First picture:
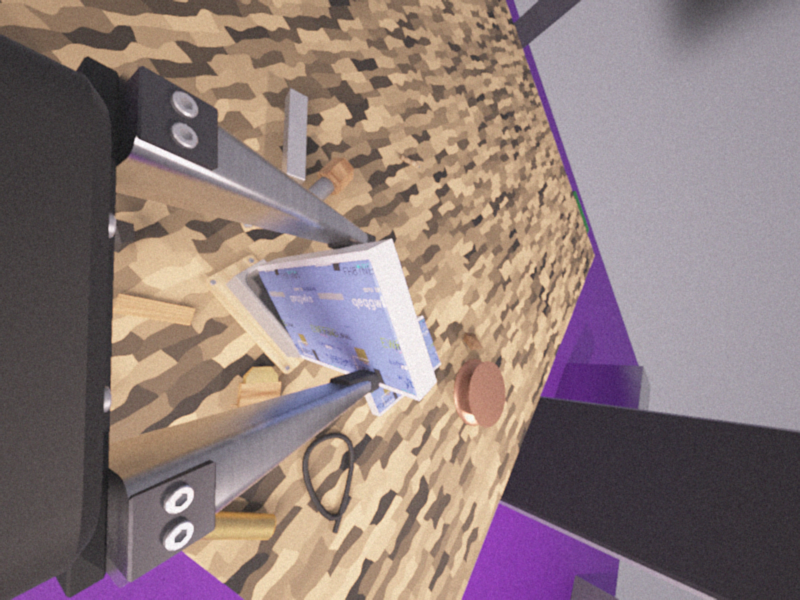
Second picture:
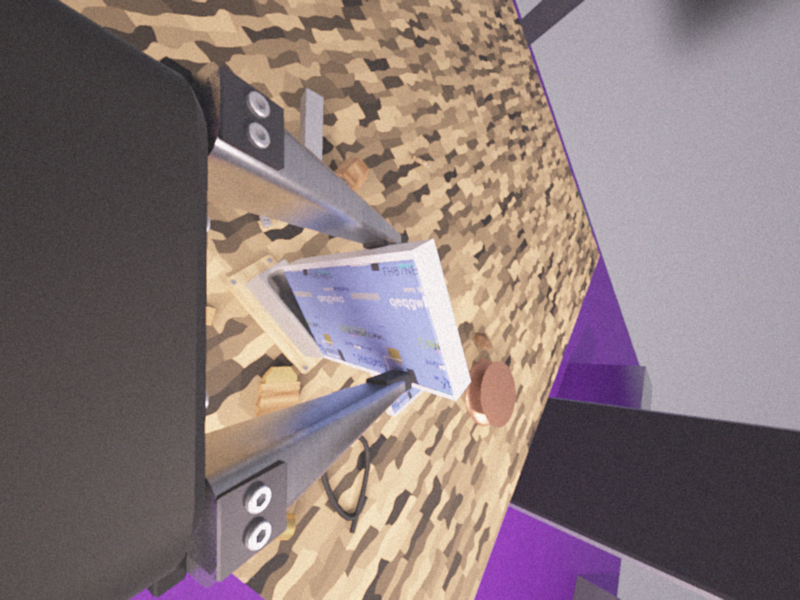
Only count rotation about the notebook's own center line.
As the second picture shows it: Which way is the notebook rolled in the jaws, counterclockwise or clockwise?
counterclockwise
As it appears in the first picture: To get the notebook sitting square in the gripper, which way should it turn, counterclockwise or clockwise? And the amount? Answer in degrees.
clockwise, 28°
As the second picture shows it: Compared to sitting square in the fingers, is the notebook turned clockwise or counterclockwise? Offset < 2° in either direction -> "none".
counterclockwise
